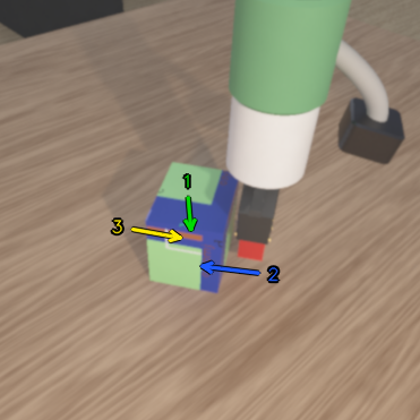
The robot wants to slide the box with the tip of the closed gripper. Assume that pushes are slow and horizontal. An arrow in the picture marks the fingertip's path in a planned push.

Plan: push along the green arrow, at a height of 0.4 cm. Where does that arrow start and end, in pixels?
From [188, 197] to [190, 229]

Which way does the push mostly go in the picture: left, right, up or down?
down

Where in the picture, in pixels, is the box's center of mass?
[194, 227]

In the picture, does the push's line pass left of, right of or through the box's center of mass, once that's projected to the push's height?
Through it

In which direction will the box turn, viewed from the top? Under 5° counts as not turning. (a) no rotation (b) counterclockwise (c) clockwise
a
